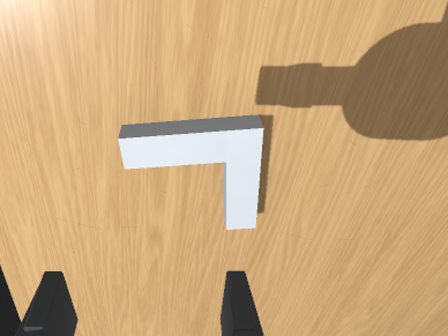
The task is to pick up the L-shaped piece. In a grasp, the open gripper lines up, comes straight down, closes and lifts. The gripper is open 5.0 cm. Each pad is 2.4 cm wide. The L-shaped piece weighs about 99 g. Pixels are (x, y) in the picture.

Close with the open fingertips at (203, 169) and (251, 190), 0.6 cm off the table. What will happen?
A finger hits the L-shaped piece on the way in.
